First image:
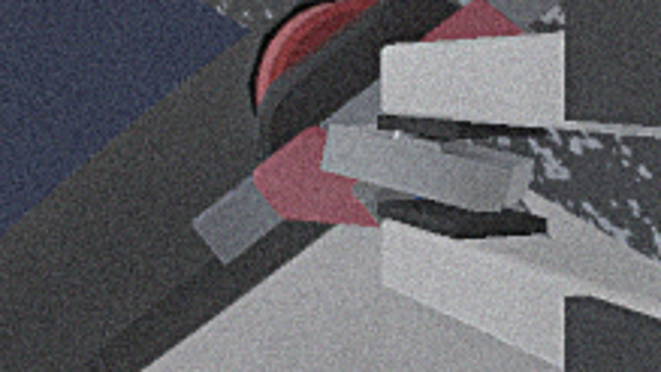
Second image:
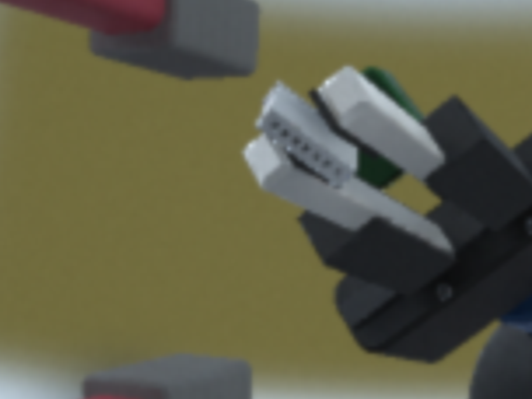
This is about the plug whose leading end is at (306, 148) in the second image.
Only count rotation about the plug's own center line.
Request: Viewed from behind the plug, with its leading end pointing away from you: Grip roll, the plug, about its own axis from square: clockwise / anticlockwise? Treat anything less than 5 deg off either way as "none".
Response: clockwise
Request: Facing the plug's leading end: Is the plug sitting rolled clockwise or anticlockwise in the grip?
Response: anticlockwise
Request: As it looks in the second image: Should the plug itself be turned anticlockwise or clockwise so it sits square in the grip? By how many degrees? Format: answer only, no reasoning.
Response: clockwise, 13 deg
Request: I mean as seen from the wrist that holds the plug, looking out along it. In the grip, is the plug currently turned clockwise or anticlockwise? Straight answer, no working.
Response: clockwise
